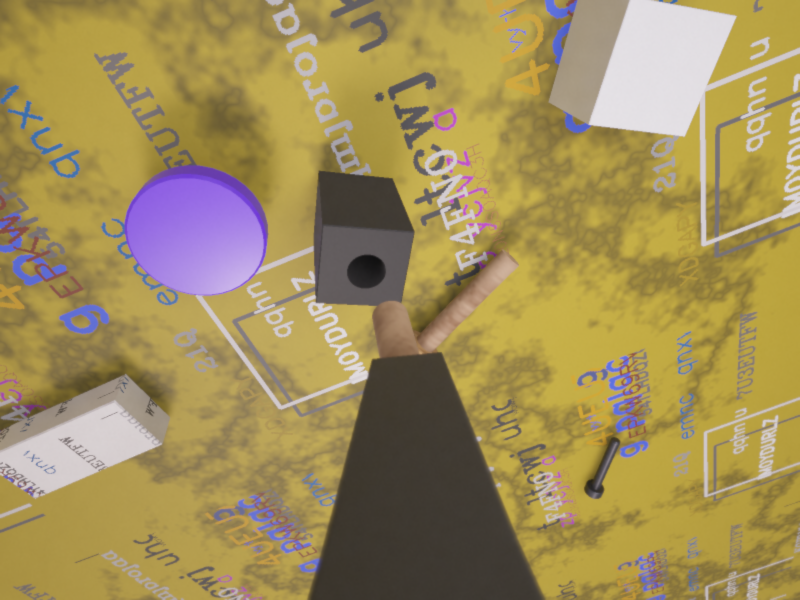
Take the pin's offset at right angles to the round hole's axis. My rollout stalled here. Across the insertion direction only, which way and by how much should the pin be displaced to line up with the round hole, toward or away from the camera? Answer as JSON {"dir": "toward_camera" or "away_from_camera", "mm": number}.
{"dir": "away_from_camera", "mm": 1.1}
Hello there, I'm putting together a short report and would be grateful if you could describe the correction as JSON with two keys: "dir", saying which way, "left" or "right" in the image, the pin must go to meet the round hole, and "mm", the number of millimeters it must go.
{"dir": "left", "mm": 3.8}
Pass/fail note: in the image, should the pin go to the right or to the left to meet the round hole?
To the left
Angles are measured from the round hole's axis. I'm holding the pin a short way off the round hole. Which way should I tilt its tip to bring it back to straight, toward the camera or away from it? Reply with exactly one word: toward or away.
away
